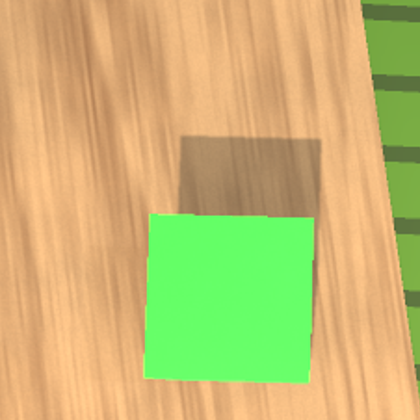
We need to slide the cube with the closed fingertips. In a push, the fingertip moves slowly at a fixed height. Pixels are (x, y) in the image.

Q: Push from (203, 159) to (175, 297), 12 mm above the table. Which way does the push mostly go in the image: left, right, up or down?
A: down

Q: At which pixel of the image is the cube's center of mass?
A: (237, 307)

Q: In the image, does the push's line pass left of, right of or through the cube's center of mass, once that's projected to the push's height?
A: Left of it

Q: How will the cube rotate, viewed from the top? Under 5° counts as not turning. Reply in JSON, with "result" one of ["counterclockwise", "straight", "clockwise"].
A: {"result": "counterclockwise"}
